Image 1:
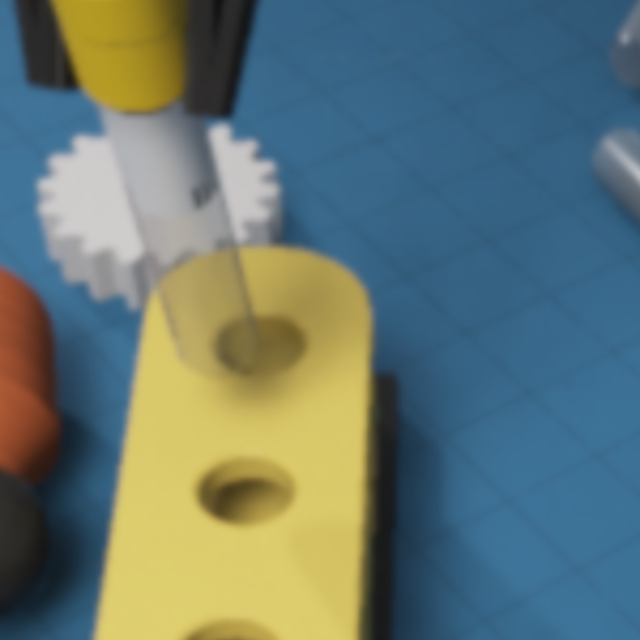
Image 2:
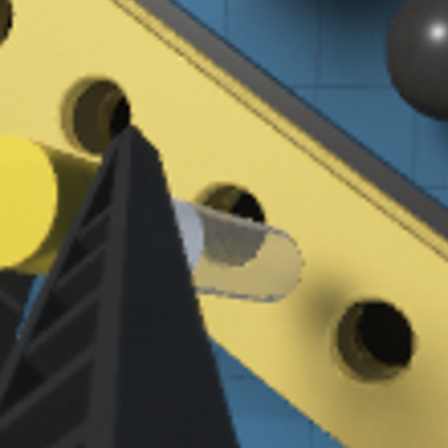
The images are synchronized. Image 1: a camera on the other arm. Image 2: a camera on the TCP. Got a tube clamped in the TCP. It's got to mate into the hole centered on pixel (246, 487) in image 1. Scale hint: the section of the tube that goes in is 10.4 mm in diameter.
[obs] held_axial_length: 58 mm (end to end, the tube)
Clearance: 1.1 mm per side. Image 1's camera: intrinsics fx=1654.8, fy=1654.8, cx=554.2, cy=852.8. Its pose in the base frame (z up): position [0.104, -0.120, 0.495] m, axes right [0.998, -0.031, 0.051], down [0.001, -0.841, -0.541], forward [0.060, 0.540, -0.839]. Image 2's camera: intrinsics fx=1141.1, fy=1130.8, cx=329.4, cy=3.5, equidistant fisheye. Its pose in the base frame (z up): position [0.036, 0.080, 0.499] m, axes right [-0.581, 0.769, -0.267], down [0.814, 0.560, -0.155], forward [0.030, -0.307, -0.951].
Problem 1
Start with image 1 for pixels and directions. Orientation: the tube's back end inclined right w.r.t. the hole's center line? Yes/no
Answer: No
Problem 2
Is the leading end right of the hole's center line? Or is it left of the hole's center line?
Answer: Left
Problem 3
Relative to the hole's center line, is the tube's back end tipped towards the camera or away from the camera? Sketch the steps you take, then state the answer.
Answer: If it were straight, the tube would be seen about 50° from end-on
It's seen about 40° from end-on
Its back end leans 50 - 40 = 10° towards the camera, so its leading end points away from the camera
Answer: Towards
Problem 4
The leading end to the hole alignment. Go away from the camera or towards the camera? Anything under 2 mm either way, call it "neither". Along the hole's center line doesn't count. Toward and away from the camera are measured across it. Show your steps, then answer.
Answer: Image 1: leading end at (218,347), hole at (246,487)
Image 2: leading end at (270,265), hole at (225,226)
Let g be the gap along the axis, d the offset away from image 1's camera, and s the offset to the right in image 1
s ≈ -0.8 mm
In image 1 it looks 17.4 mm out along the axis: 0.71 g + 0.7 d = 17.4
In image 2 it looks -5.6 mm out along the axis: 0.36 g - 0.79 d + 0.51 s = -5.6
Solving: g = 12.4 mm, d = 12.2 mm
Answer: Towards
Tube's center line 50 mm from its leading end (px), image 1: (125,14)
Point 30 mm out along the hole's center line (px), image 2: (139,233)
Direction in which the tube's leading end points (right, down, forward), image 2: [0.38, 0.30, 0.87]
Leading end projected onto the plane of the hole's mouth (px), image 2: (297,260)
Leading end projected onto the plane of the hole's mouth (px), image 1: (230,422)
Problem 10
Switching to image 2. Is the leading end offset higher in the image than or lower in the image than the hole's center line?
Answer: Lower
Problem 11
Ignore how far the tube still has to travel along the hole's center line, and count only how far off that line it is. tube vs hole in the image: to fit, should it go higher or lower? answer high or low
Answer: high
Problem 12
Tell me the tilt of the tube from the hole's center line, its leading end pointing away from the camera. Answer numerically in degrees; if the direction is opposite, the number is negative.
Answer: -6
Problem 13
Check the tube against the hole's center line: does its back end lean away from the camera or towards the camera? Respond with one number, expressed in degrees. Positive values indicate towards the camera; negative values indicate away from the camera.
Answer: -6
